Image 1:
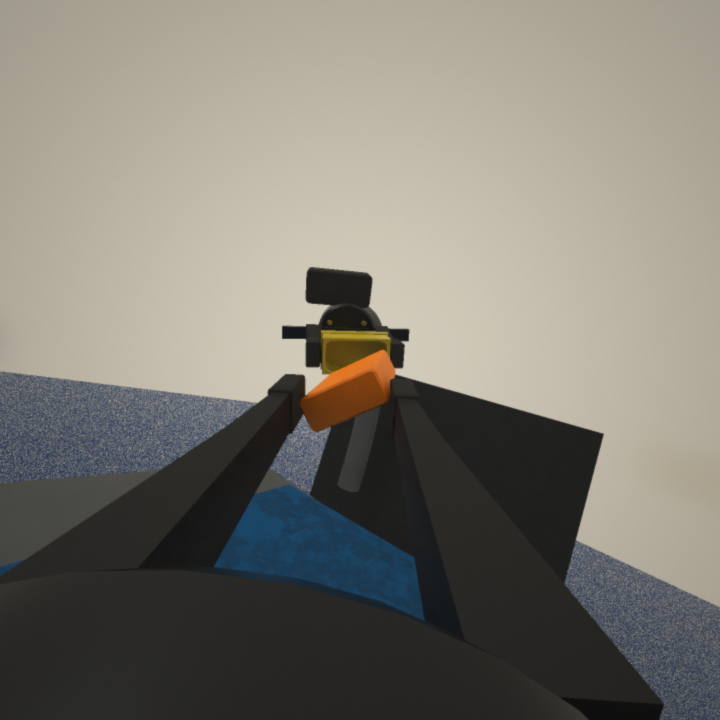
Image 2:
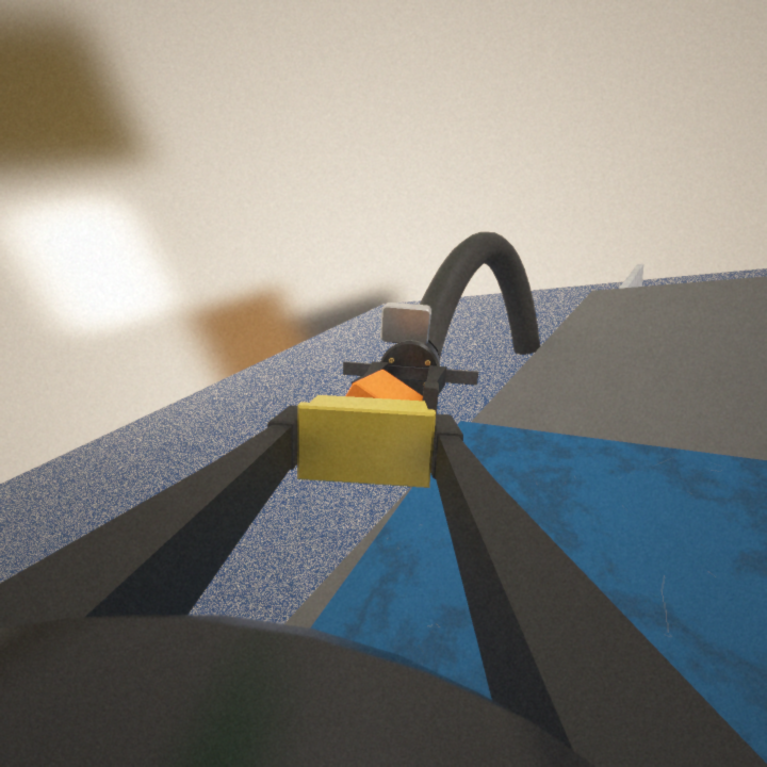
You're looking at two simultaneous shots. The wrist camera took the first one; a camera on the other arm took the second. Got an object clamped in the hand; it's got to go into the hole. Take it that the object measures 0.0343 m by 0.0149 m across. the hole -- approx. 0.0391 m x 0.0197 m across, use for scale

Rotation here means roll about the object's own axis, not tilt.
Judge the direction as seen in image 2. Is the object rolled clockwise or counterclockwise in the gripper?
clockwise
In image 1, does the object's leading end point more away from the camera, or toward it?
away
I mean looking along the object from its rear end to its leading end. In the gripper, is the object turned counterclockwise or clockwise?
counterclockwise
